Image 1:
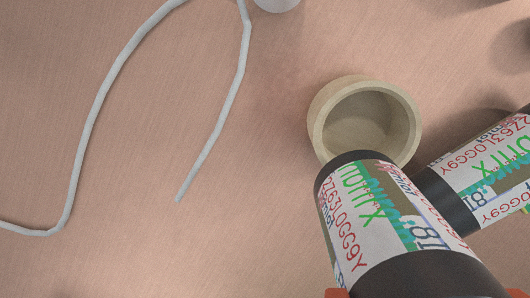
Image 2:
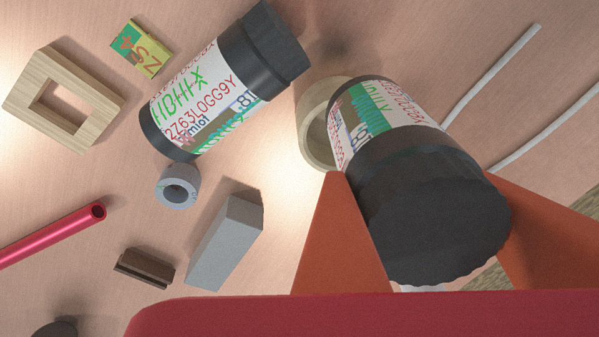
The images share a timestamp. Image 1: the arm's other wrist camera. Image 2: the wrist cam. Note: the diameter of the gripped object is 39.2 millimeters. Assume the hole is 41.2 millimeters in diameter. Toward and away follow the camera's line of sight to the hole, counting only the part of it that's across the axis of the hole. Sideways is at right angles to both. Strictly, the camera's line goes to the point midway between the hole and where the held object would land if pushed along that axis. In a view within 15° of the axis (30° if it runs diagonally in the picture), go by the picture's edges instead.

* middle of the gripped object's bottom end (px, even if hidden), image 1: (355, 186)
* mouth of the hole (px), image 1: (366, 134)
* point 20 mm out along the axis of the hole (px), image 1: (381, 149)
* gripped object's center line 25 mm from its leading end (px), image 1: (374, 222)
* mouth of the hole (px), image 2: (343, 138)
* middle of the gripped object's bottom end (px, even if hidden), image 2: (365, 114)
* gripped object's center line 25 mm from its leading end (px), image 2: (377, 136)
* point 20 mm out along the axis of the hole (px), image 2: (350, 159)
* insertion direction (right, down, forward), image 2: [-0.05, -0.58, 0.81]
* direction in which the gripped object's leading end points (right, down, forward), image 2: [-0.02, -0.51, 0.86]
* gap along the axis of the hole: 12 mm
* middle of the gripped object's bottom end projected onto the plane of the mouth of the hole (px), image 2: (359, 103)
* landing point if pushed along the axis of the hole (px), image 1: (349, 174)
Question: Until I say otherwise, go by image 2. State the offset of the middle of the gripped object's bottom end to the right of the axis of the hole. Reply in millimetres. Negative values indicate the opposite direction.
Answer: 15
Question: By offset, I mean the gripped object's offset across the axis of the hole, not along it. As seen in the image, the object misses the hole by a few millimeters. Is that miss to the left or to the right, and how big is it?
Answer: To the right, 15 mm
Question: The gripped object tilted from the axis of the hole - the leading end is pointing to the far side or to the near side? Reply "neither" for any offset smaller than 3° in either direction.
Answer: far side
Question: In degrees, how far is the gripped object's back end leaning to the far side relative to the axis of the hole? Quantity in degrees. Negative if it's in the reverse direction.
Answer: -5.5
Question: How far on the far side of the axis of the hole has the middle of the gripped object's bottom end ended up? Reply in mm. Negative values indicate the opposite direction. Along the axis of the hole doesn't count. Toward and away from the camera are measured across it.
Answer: -16
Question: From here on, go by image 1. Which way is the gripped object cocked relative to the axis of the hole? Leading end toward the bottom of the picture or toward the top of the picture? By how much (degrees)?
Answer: up, 5.2°
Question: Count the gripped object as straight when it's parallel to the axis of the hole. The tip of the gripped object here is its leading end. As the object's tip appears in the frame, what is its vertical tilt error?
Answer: Tip tilted up
